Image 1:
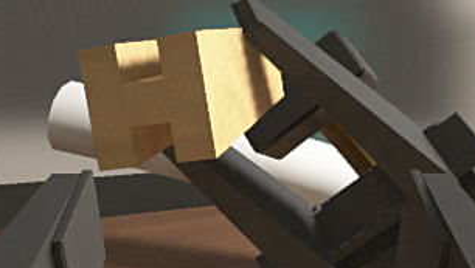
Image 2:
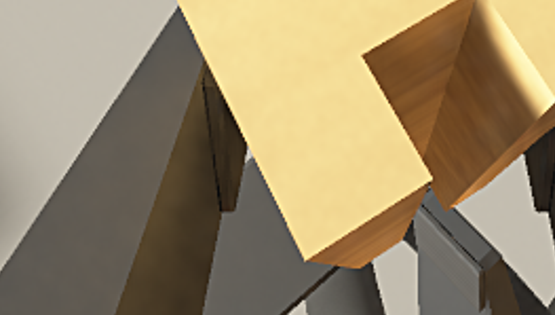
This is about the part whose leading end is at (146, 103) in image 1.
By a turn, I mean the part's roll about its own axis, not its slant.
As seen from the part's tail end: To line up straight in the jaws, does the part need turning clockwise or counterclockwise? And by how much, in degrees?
clockwise, 30.6°
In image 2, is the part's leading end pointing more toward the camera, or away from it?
away
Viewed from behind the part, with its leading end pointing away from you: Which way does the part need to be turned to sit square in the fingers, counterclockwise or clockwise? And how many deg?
clockwise, 30.6°
